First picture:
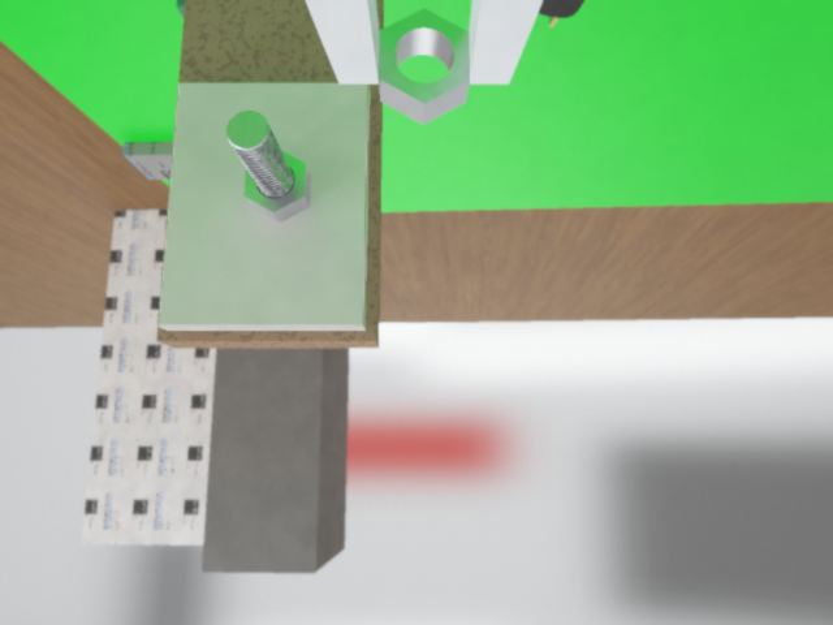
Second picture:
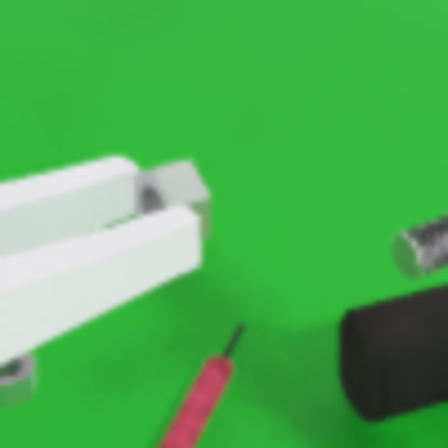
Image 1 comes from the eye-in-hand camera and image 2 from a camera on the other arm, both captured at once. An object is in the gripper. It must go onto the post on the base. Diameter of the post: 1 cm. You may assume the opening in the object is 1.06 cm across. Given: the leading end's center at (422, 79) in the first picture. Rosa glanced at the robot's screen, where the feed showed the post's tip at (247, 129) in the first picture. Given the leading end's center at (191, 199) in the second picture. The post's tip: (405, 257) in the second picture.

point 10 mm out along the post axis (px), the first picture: (234, 107)
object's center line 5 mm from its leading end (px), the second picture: (169, 205)
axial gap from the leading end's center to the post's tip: 23.6 mm
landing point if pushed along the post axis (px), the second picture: (288, 164)
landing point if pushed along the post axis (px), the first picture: (423, 136)
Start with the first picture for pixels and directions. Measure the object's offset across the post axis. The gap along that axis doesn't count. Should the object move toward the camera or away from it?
away
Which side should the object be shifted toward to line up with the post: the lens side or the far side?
the far side
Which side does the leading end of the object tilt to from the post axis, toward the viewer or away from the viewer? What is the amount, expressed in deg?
away, 2°
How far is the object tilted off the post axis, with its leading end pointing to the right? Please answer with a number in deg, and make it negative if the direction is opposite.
-1
